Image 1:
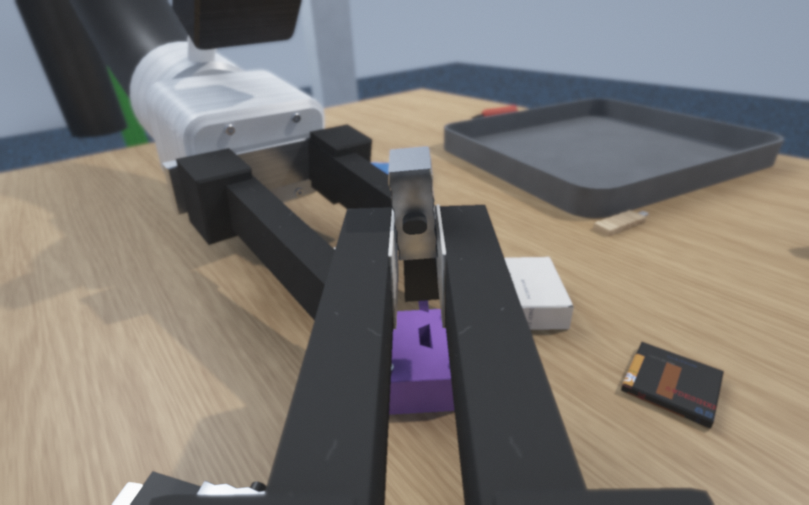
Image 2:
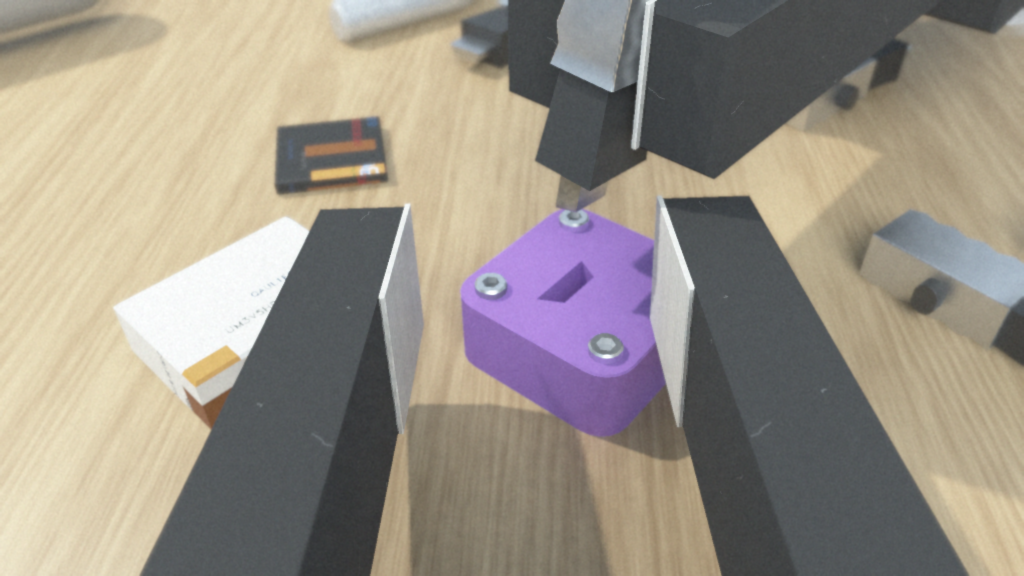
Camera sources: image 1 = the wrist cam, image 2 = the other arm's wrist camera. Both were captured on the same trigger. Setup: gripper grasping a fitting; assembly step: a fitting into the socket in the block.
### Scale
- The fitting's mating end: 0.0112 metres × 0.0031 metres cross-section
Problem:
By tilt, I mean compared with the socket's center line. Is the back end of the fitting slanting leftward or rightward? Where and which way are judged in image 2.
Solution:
It slants rightward.

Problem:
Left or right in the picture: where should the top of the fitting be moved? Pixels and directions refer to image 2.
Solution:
Left

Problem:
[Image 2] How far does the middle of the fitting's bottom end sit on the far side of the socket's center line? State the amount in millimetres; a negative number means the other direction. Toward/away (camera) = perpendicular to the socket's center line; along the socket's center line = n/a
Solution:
1.7

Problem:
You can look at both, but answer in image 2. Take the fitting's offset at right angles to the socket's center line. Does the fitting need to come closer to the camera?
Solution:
Yes.

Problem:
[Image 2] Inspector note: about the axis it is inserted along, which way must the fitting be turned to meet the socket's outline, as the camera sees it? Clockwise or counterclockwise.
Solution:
counterclockwise

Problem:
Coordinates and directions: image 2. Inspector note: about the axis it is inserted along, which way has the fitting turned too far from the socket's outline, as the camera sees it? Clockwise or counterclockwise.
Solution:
clockwise

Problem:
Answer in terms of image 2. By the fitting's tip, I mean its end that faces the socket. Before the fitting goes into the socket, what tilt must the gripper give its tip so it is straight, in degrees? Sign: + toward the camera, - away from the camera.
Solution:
-3°

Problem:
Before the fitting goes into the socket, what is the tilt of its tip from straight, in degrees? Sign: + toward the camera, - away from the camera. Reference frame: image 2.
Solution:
+3°
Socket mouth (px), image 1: (425, 336)
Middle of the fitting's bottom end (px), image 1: (423, 301)
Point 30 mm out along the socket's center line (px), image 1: (423, 264)
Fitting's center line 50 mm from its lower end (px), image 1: (409, 162)
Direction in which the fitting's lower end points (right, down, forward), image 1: [0.10, 0.79, 0.60]
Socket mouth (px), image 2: (569, 284)
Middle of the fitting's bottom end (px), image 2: (583, 200)
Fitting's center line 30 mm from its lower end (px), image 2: (618, 22)
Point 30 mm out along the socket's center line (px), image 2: (576, 136)
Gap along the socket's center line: 17.0 mm
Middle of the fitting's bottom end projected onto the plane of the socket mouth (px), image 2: (578, 278)
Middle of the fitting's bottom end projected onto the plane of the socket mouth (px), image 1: (424, 340)
